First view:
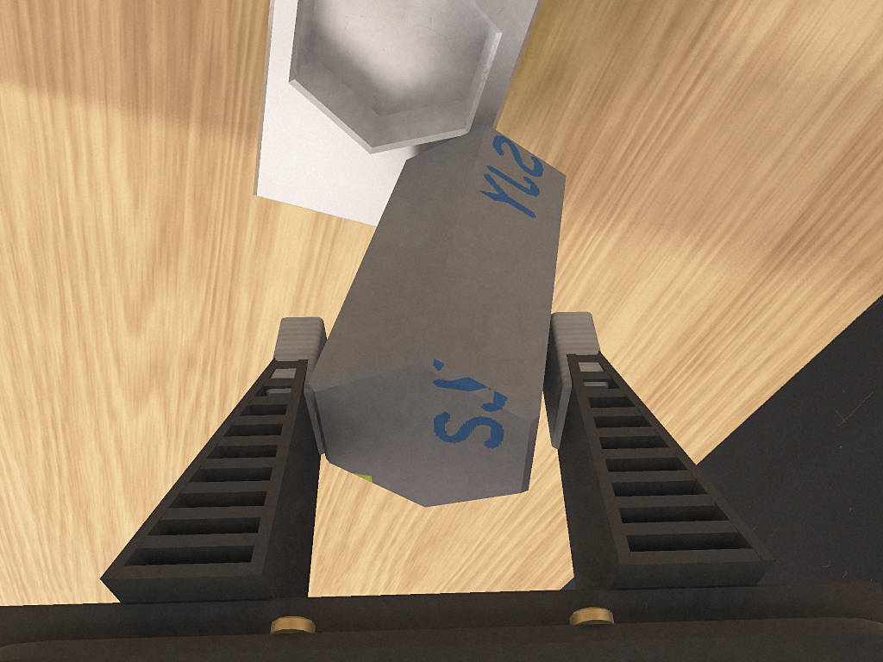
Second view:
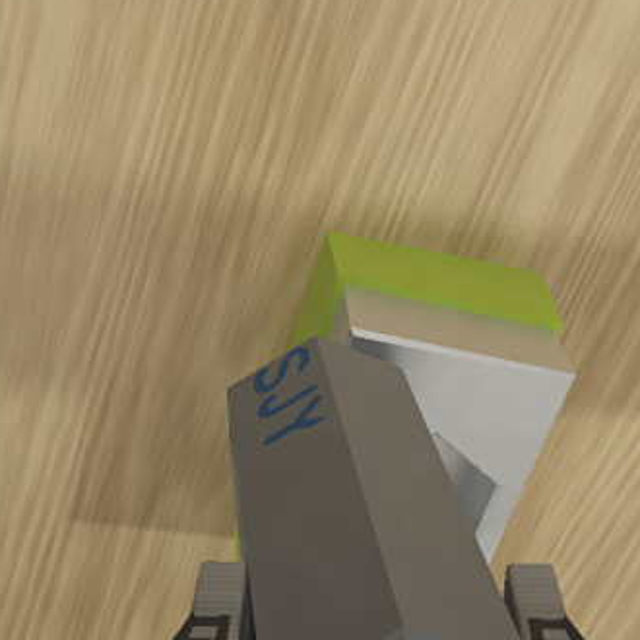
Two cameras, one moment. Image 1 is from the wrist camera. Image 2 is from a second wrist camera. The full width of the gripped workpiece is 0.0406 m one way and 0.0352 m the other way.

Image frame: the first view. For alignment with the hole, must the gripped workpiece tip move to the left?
Yes
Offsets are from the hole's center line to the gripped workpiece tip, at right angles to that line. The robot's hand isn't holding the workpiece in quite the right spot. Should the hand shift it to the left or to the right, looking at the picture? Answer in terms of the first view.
It should shift it to the left.
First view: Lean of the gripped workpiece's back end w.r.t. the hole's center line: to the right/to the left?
Left
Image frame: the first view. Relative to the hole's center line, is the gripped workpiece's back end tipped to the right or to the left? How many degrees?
Left, 7.5 degrees
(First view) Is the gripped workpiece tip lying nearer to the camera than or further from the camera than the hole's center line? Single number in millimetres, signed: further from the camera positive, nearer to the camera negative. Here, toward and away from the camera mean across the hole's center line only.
28.6
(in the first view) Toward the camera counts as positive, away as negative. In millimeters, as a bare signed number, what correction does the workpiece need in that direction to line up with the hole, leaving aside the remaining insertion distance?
28.6
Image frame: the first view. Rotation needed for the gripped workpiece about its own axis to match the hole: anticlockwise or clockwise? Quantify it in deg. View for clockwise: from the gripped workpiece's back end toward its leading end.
Clockwise, 15.9 degrees
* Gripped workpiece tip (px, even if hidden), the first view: (484, 203)
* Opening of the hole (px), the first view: (391, 58)
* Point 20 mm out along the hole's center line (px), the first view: (379, 105)
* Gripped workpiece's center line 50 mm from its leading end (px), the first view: (443, 361)
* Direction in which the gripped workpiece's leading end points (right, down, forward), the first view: [0.18, -0.69, 0.70]
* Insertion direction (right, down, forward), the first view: [0.05, -0.71, 0.71]
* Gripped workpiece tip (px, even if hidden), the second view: (315, 415)
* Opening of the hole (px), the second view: (404, 511)
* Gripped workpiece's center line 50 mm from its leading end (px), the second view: (369, 625)
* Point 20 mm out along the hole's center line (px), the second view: (417, 584)
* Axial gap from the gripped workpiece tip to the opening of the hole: 4.5 mm
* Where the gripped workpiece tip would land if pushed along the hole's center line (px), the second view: (314, 401)
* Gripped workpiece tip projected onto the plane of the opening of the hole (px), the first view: (484, 192)
